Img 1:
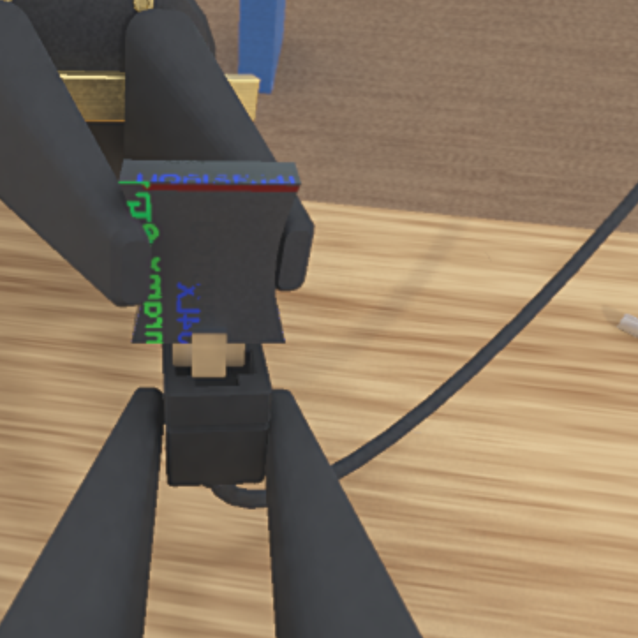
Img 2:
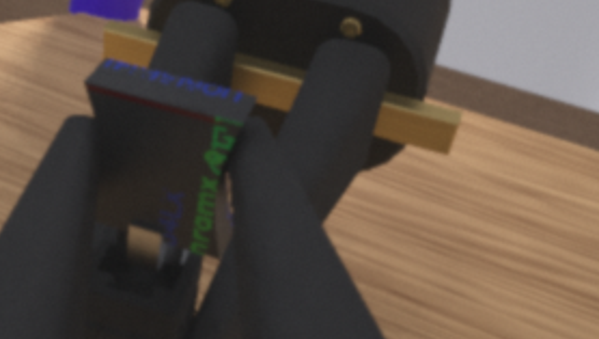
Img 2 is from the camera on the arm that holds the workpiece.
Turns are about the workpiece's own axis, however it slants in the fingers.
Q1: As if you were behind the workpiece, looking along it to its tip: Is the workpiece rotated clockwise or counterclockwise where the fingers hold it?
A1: Clockwise
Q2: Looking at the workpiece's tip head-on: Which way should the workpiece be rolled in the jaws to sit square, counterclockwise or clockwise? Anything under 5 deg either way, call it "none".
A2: Clockwise
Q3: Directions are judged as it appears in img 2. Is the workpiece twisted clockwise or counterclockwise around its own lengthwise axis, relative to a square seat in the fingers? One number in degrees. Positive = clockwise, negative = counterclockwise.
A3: 20
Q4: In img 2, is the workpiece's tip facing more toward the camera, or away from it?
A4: Away
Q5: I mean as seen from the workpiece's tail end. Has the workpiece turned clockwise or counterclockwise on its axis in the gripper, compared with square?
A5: Clockwise
